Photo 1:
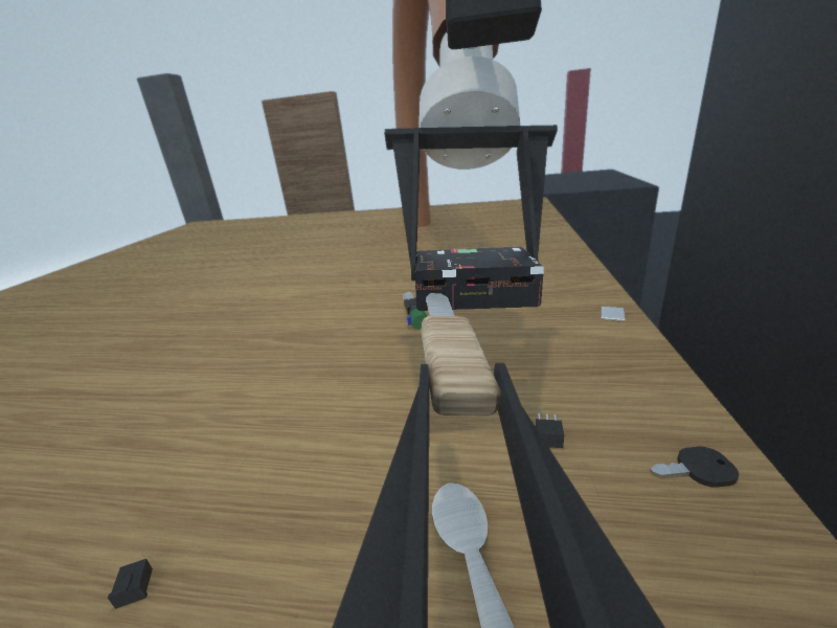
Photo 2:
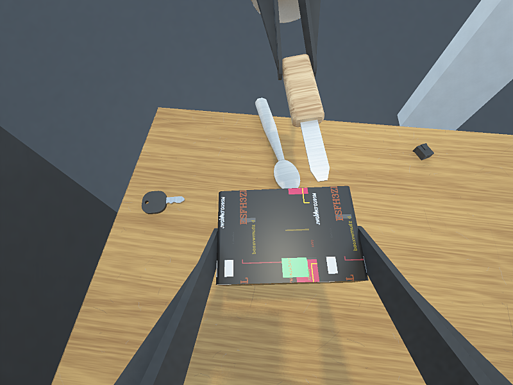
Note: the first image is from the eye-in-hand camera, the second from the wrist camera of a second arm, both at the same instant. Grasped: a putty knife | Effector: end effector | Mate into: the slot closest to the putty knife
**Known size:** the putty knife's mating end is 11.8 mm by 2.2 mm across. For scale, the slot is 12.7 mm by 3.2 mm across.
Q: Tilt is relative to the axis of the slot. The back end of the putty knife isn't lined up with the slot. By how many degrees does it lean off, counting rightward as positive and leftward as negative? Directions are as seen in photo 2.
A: -4°

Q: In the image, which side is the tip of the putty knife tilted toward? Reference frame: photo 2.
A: Right

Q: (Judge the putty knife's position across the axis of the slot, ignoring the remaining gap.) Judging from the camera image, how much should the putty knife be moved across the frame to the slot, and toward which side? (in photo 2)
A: 1 mm toward the right

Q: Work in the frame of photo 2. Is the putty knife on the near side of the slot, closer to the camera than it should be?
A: No
